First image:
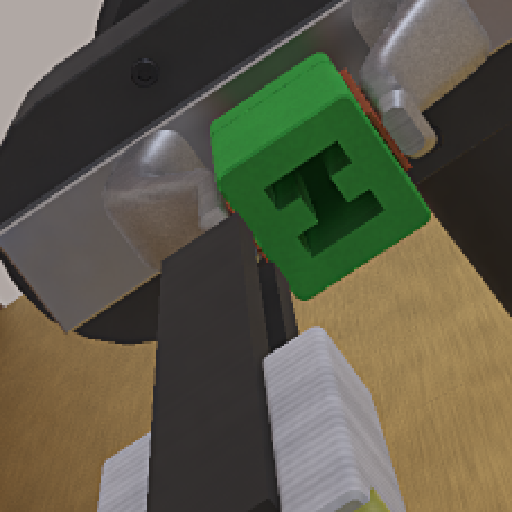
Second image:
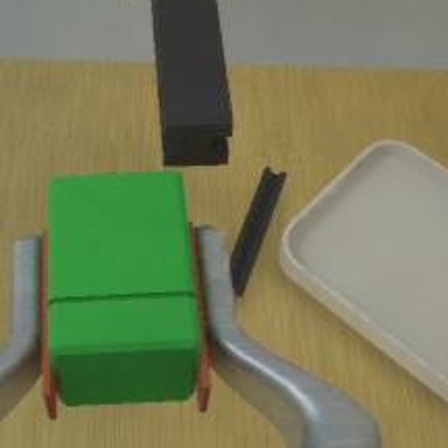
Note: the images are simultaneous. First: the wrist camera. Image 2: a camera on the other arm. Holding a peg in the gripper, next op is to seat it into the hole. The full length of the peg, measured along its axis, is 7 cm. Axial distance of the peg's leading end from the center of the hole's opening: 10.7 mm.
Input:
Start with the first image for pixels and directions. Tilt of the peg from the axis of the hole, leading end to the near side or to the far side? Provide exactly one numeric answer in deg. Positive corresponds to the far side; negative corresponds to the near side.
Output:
0.0
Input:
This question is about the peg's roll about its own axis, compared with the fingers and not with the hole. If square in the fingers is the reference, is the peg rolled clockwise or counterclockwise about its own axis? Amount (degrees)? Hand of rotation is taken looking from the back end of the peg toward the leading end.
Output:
0.0°
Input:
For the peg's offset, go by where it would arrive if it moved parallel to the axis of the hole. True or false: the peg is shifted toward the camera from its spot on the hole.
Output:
False
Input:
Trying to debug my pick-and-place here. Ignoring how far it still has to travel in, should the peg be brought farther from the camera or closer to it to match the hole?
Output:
Closer
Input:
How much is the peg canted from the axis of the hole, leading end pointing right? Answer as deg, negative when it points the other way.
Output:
1.0
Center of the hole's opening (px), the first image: x=324, y=199
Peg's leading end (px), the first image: x=225, y=271
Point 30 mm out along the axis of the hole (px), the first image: x=355, y=278
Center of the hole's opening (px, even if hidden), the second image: x=116, y=210
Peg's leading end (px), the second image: x=197, y=146
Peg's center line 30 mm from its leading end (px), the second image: x=184, y=24
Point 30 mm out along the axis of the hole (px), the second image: x=109, y=79
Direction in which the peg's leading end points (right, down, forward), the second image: [0.02, 0.84, -0.54]
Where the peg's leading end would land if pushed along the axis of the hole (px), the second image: x=203, y=196
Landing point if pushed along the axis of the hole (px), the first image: x=222, y=244
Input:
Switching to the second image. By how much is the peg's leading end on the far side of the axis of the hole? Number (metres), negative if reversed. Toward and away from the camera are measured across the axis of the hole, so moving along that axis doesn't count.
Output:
-0.0017
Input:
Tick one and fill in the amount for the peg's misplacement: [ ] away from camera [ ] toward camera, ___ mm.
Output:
Toward camera, 1.7 mm
